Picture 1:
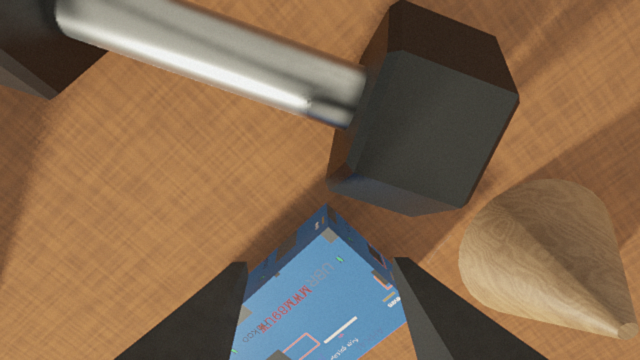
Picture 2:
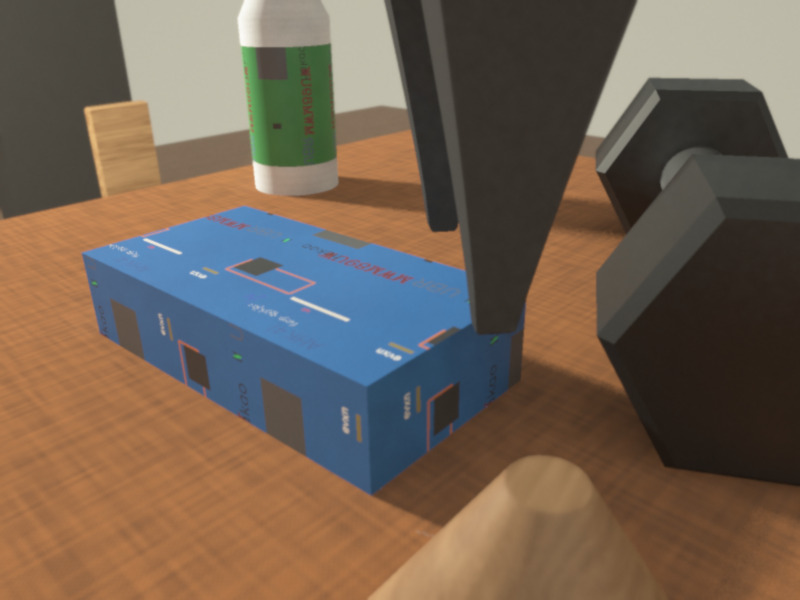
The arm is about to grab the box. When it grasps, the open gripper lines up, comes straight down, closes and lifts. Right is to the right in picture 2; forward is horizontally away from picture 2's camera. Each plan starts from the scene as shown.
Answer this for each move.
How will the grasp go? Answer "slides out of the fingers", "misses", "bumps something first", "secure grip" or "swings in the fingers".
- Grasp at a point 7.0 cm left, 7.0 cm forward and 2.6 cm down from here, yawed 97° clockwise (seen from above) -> slides out of the fingers
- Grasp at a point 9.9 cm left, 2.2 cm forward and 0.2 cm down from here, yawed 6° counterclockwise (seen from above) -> misses
